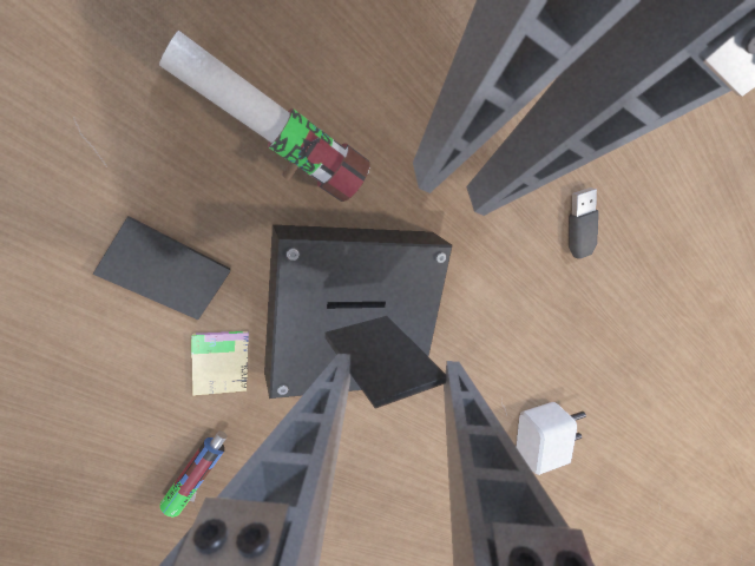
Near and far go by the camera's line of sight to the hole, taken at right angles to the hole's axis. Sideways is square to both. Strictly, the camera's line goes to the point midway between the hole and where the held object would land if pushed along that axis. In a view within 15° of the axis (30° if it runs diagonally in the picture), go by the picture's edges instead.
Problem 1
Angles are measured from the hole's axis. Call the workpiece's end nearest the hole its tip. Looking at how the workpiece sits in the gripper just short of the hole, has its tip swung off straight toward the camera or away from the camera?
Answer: Its tip has swung 5° toward the camera.
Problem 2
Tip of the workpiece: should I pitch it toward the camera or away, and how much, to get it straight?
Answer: Away, 5°
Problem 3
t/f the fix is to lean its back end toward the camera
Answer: true
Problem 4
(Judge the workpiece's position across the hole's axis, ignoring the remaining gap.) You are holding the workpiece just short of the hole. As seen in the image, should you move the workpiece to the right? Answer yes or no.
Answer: Yes
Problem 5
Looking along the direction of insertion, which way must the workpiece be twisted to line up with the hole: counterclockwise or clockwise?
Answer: clockwise
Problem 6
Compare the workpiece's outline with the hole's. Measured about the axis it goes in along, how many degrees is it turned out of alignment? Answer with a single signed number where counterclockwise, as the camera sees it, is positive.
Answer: +10 degrees
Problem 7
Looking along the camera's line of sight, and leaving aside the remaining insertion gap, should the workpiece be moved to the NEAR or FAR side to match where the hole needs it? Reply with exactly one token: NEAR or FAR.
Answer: FAR
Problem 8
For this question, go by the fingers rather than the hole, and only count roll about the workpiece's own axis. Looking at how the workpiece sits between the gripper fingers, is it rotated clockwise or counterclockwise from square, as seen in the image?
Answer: Counterclockwise
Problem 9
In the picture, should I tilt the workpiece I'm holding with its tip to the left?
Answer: No
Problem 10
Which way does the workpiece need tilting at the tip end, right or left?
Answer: Right
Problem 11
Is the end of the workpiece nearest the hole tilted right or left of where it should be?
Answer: left
